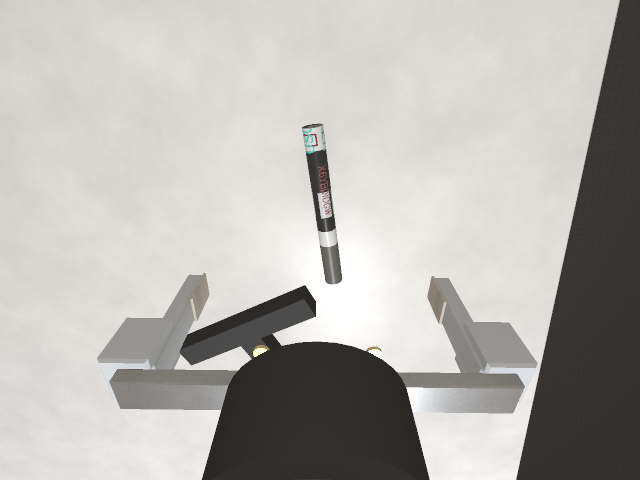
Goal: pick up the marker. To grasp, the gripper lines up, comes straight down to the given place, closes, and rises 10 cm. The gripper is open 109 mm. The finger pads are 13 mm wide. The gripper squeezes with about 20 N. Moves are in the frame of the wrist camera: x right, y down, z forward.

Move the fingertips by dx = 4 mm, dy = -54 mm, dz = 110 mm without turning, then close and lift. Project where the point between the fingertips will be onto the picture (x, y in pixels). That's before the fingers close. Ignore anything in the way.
(324, 201)

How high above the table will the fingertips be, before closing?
13 mm

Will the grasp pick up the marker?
No

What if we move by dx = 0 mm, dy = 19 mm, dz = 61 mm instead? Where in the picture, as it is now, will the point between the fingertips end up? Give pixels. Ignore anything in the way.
(319, 301)

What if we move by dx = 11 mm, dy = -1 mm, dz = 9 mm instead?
(339, 281)

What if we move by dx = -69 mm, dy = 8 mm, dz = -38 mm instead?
(137, 319)

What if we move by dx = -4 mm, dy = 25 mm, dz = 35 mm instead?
(312, 318)
